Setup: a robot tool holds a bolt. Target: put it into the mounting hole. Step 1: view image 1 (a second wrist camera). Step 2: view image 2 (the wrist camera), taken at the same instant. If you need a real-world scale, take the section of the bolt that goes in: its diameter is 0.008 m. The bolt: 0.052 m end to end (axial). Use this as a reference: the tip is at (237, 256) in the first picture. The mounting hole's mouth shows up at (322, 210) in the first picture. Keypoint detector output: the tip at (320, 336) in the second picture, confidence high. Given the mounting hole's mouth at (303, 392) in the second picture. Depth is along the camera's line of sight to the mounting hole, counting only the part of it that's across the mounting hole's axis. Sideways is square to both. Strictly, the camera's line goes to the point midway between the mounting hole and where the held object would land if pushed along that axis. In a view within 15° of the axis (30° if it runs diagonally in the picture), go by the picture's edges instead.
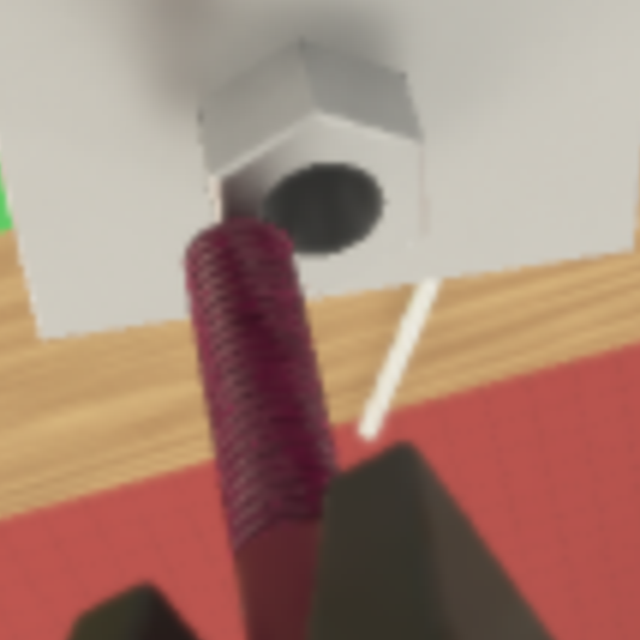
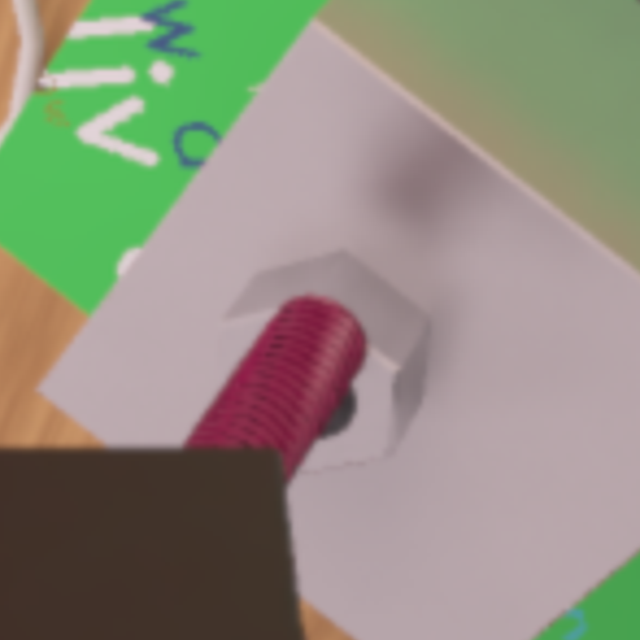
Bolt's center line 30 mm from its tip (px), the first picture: (304, 604)
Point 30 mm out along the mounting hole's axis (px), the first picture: (403, 552)
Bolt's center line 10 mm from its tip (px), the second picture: (272, 408)
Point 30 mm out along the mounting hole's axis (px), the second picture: (148, 632)
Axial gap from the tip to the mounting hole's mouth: 1 mm
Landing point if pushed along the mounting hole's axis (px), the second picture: (325, 328)
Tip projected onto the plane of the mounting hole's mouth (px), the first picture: (235, 244)
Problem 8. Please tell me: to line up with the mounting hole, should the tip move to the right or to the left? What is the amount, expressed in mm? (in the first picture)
Right, 7 mm
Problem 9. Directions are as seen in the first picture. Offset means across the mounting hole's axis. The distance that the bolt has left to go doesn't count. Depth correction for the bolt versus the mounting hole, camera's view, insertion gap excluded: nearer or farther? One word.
nearer
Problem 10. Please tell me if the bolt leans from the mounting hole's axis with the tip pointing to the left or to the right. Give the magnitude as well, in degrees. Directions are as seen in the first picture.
0°
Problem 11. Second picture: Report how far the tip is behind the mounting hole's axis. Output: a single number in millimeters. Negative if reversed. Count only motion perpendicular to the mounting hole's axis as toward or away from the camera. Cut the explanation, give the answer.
-7
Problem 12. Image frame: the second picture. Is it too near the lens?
Yes
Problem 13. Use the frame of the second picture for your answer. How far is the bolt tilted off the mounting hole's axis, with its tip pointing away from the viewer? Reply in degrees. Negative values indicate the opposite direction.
0
